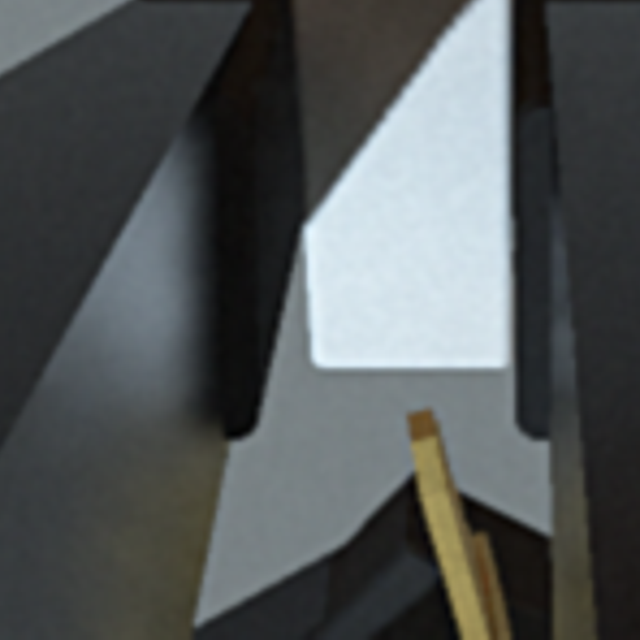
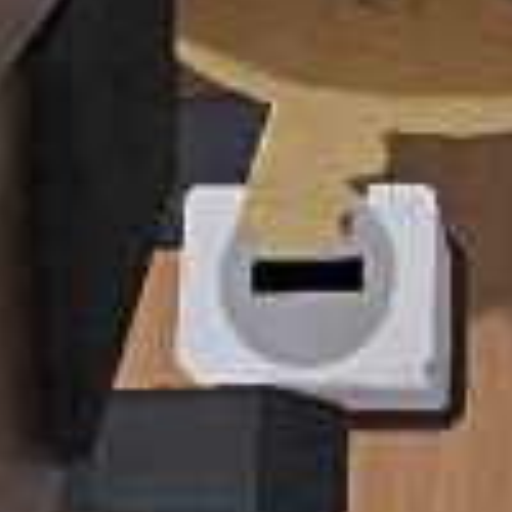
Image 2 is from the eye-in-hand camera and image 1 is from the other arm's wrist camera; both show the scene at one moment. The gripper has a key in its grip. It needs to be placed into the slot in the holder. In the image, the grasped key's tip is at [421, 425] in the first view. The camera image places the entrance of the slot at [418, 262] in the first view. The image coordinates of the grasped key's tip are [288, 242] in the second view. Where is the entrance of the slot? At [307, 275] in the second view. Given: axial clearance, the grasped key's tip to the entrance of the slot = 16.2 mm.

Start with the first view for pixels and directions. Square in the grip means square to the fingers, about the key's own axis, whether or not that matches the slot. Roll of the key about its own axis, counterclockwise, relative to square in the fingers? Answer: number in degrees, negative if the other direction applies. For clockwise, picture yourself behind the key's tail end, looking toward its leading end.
-9
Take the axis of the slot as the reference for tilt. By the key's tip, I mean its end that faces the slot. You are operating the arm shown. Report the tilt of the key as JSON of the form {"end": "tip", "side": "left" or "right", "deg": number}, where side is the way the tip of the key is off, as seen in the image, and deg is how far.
{"end": "tip", "side": "left", "deg": 8}
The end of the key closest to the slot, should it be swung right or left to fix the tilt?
It should be swung right.
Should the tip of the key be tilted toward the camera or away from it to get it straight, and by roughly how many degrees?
Away from the camera, 12°
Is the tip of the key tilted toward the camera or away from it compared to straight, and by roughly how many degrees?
Toward the camera, 12°
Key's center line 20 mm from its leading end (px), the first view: [459, 560]
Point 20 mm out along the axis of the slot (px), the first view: [423, 462]
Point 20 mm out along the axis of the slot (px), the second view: [282, 232]
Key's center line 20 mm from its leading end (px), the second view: [322, 153]
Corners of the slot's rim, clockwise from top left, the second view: [252, 257], [364, 257], [363, 292], [250, 293]
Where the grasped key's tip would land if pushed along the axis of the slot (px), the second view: [308, 276]
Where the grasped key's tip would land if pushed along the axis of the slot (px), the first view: [416, 261]
